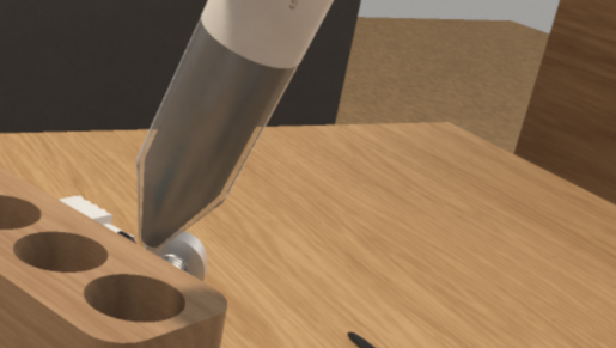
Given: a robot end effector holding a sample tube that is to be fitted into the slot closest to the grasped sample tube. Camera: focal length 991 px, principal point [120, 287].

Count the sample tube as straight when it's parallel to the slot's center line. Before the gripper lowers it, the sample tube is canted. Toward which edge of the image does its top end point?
Right
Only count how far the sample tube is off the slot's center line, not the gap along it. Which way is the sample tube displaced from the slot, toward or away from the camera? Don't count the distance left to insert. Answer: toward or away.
toward
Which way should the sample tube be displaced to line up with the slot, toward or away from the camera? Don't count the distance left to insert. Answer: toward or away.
away
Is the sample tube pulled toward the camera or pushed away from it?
pulled
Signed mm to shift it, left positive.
2.2 mm
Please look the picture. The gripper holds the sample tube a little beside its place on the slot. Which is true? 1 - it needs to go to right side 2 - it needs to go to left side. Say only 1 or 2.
2
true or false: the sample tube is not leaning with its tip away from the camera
false
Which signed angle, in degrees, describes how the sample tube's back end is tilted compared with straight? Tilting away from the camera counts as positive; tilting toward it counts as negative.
-11°
